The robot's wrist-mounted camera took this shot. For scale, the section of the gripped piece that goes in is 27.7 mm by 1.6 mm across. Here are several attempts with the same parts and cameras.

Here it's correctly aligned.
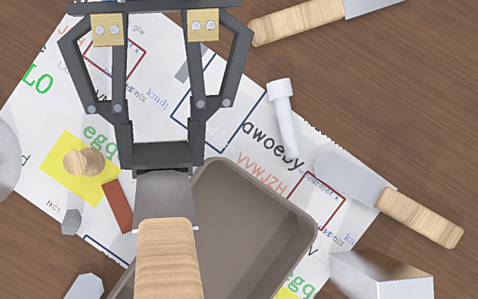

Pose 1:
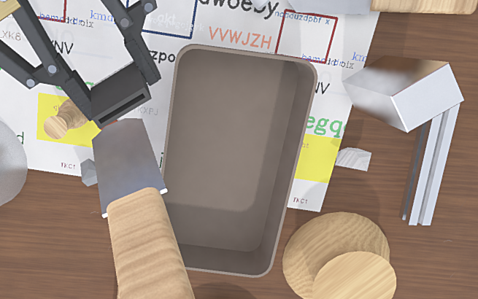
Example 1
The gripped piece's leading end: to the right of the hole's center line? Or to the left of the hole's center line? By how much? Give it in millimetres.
4.3 mm left

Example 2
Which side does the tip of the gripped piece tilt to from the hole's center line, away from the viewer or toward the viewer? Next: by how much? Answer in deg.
1° toward

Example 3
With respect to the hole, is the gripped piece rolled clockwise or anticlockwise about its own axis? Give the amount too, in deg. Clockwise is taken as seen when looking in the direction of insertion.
9° clockwise

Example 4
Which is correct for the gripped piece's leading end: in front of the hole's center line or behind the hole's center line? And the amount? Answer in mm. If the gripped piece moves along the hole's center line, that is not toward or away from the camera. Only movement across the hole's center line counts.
0.7 mm in front

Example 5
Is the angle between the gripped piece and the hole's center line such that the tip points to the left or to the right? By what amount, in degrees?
3° left
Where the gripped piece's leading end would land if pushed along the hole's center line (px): [113, 108]

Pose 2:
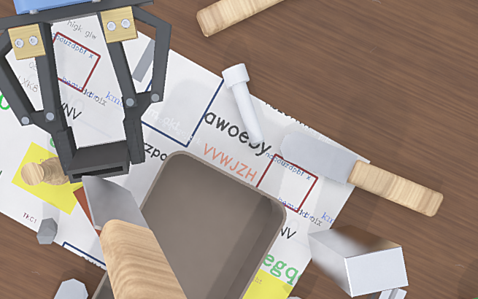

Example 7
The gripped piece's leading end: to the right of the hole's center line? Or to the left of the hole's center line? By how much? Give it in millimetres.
4.7 mm right

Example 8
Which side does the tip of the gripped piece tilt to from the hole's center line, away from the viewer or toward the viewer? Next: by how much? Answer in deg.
6° away

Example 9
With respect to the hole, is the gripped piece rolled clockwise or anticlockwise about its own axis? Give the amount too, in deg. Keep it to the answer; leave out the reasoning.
35° clockwise

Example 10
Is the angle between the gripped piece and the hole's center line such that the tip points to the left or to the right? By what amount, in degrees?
12° left
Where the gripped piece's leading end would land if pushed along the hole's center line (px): [105, 174]
